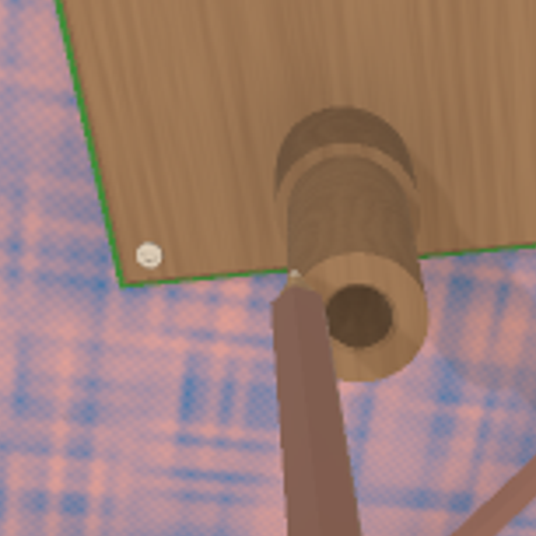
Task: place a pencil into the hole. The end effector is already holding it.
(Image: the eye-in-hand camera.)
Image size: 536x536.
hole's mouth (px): (359, 319)
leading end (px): (294, 272)
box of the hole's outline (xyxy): [325, 287, 393, 350]
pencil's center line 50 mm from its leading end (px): (312, 423)
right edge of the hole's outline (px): (393, 318)
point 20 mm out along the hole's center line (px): (365, 381)
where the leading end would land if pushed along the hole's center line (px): (294, 262)
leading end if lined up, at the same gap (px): (360, 330)

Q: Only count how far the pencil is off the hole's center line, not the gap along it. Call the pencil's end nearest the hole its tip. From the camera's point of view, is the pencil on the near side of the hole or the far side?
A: The near side.

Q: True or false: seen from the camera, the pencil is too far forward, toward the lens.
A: True

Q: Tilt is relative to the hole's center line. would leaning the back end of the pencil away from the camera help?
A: yes

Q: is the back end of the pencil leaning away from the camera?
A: no

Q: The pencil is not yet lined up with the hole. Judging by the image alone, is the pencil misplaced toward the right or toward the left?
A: Toward the left

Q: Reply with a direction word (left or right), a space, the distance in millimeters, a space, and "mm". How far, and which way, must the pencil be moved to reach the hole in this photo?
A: right 8.5 mm

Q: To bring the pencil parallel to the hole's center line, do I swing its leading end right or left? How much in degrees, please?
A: right, 2.1°
